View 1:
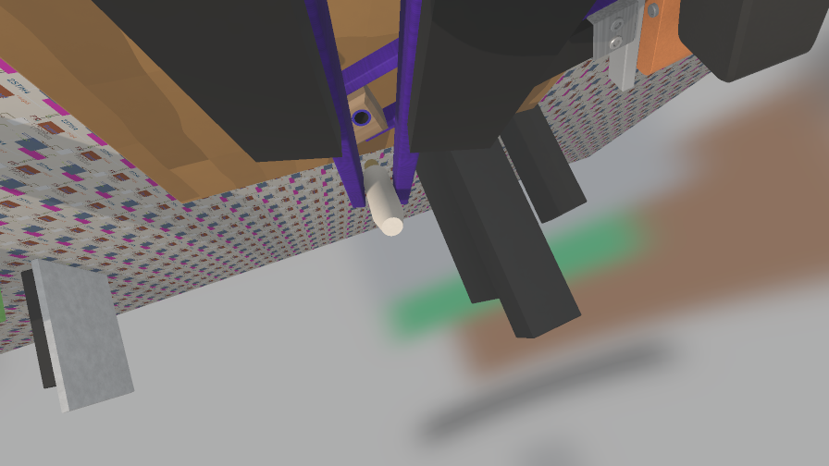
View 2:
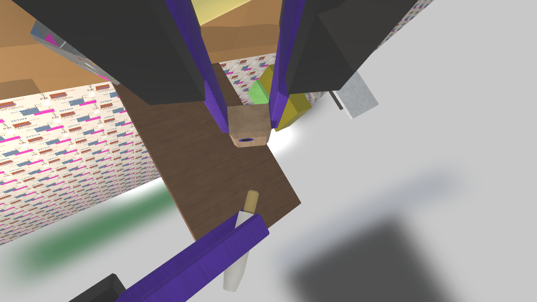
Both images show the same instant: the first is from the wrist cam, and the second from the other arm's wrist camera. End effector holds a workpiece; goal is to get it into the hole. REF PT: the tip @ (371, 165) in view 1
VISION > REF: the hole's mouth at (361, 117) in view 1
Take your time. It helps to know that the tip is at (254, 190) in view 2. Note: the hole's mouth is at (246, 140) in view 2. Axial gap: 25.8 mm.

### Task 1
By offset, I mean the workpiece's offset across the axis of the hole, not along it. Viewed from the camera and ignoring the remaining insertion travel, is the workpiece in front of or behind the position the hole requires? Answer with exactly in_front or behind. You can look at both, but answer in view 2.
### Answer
behind
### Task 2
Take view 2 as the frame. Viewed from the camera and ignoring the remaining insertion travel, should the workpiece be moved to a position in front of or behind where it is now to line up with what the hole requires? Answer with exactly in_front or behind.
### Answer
in_front
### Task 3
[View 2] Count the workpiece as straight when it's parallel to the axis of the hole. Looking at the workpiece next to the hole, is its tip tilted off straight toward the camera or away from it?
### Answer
Its tip is tilted off away from the camera.
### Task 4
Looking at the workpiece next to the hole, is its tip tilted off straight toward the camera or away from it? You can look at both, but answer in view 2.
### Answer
Its tip is tilted off away from the camera.
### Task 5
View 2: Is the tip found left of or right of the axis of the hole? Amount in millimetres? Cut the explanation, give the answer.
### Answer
1.5 mm right
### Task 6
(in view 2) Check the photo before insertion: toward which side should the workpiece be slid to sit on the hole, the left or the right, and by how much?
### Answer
The left, 1.5 mm
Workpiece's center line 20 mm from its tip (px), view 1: (379, 188)
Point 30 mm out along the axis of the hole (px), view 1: (375, 168)
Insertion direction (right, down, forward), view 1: [-0.25, -0.79, 0.56]
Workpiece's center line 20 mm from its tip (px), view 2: (243, 232)
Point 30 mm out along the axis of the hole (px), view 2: (251, 200)
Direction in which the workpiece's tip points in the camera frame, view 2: [0.22, -0.92, 0.31]
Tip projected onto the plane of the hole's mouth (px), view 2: (249, 140)
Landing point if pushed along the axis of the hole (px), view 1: (360, 122)
